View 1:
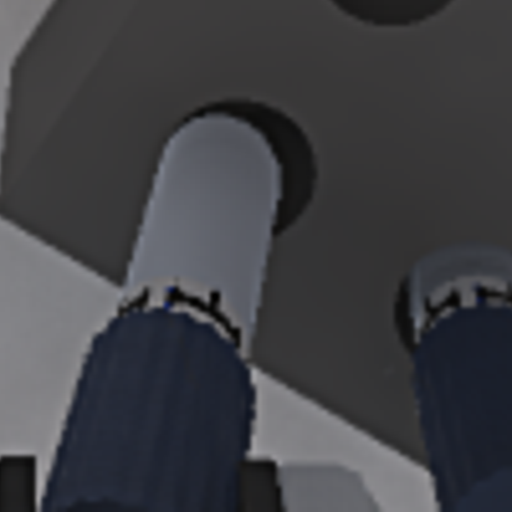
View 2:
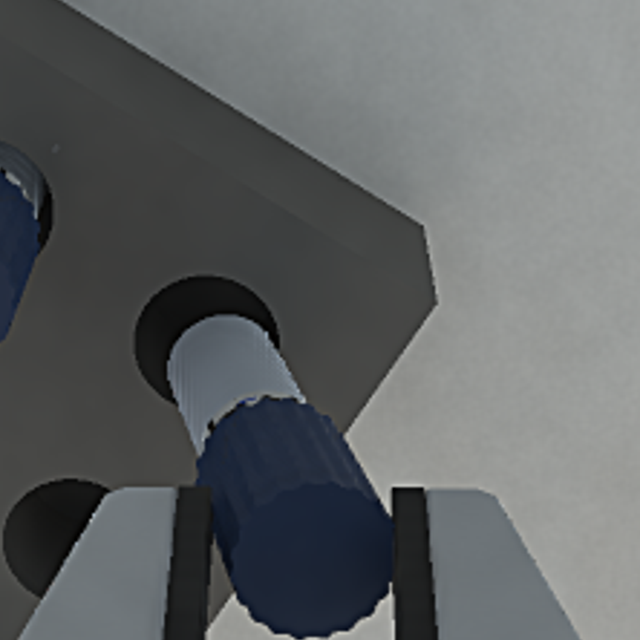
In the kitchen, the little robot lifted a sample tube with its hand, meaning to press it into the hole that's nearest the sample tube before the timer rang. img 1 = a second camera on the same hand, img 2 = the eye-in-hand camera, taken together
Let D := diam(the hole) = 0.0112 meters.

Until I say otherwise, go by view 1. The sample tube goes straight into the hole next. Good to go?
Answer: Not yet. Swing the sample tube's rear end 11° right, pivoting on its tip. Move the sample tube 1.0 mm right and 1.3 mm farther from the camera. Then slide it straight in.
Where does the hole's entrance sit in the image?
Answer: [238, 172]
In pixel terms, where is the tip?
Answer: [222, 164]
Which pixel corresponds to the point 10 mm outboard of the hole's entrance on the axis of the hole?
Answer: [246, 265]
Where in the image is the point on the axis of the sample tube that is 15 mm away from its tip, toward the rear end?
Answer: [187, 311]
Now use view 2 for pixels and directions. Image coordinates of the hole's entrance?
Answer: [206, 344]
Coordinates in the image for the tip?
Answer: [221, 363]
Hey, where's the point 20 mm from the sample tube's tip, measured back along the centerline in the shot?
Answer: [268, 463]
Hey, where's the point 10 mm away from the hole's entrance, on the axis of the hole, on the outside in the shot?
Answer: [200, 393]
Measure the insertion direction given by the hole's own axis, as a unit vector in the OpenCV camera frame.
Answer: [-0.01, -0.34, 0.94]
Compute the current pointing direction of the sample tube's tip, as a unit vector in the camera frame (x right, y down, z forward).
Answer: [-0.21, -0.32, 0.93]
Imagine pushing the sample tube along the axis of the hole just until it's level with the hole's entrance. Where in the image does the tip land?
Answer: [221, 359]
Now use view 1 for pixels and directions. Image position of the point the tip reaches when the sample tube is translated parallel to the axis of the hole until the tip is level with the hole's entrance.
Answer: [222, 156]
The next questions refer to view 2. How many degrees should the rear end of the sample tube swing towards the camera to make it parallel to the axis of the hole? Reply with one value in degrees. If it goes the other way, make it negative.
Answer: -3
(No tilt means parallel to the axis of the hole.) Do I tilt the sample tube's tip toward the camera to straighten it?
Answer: Yes.
